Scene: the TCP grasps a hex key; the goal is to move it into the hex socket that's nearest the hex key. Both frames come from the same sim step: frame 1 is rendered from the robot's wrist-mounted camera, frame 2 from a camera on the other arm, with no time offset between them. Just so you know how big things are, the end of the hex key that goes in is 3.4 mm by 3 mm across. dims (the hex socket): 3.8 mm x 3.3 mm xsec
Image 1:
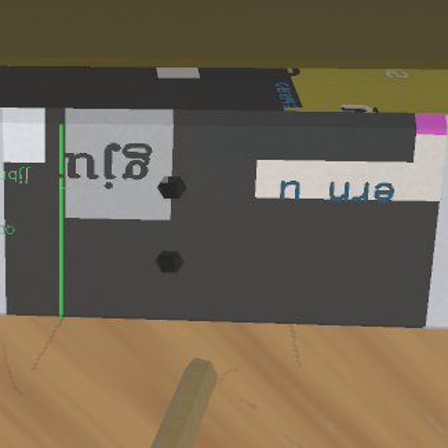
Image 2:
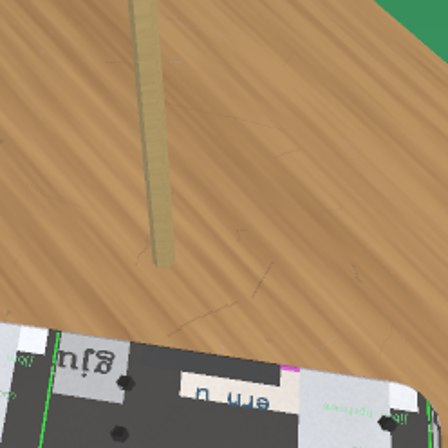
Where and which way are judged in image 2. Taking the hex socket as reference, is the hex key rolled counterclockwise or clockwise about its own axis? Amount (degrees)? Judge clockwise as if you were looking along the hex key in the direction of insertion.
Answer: clockwise, 2 degrees
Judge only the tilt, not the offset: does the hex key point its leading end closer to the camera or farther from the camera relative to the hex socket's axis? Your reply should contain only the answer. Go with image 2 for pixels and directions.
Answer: closer
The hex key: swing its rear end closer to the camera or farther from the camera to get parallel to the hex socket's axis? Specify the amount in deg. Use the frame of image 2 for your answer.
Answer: closer, 9 degrees
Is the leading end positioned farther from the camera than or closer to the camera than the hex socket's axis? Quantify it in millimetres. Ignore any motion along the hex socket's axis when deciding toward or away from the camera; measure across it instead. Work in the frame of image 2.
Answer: closer, 0.5 mm
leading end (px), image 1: (202, 371)
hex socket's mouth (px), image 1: (171, 188)
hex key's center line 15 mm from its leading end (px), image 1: (172, 443)
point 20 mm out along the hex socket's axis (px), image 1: (188, 281)
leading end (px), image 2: (164, 263)
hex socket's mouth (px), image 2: (125, 382)
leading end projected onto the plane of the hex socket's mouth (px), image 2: (124, 384)
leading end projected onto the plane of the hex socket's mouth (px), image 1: (170, 191)
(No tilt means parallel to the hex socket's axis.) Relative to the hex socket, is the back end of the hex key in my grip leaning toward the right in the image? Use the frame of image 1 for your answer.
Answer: No
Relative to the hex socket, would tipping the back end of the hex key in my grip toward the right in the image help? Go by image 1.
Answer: Yes
